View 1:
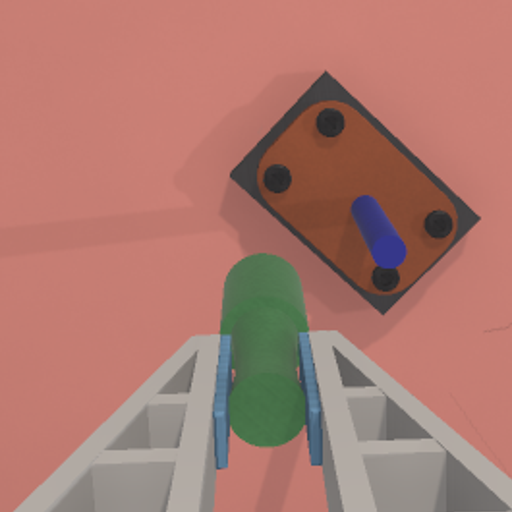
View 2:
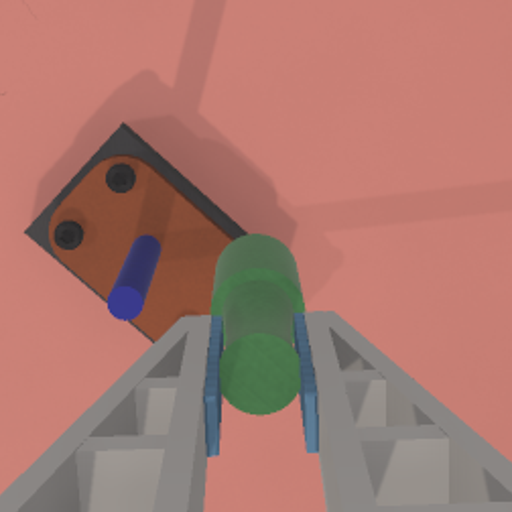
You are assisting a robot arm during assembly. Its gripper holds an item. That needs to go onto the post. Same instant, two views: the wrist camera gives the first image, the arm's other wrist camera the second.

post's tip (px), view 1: (389, 252)
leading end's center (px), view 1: (262, 290)
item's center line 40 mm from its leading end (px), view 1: (266, 392)
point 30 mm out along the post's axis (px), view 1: (420, 307)
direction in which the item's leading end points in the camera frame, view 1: [-0.01, -0.25, 0.97]
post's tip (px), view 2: (125, 303)
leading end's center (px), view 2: (256, 273)
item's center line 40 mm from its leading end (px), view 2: (259, 358)
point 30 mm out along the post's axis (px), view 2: (97, 373)
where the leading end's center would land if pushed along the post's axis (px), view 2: (256, 268)
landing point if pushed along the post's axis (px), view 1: (262, 285)
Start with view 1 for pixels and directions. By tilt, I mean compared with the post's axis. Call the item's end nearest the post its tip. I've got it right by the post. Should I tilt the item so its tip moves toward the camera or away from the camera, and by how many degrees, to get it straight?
Tip away from the camera, 2°
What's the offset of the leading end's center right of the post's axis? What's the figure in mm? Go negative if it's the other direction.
-23.1
